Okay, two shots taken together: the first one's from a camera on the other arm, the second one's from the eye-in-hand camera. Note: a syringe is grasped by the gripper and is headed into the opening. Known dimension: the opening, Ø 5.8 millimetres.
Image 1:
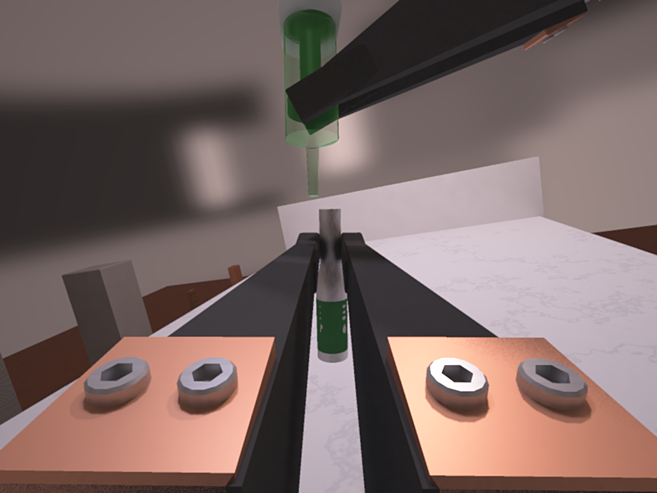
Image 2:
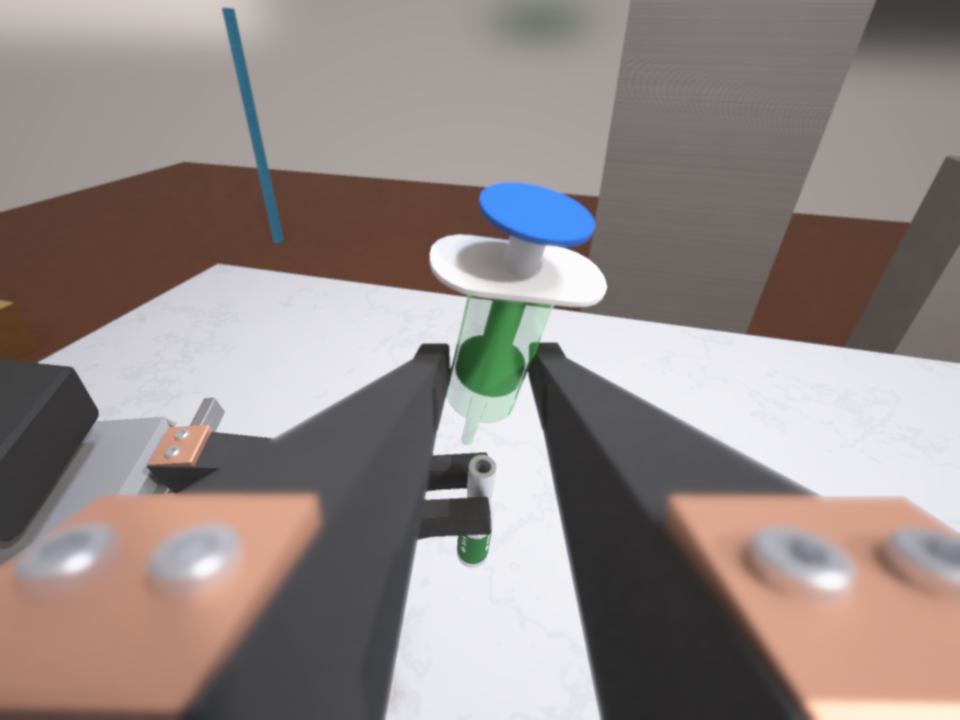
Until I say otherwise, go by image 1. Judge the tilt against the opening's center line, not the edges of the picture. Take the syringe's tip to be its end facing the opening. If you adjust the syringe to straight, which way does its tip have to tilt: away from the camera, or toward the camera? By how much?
Away from the camera, 8 degrees

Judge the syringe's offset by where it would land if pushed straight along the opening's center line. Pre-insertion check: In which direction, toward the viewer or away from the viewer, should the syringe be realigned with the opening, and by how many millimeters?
Away from the viewer, 5.7 mm

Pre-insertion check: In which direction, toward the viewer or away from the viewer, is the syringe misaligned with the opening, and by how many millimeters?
Toward the viewer, 5.7 mm

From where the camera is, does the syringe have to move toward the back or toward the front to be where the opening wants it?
back

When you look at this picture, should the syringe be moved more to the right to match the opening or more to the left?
right

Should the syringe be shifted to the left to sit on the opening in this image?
No

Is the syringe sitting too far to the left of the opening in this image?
Yes
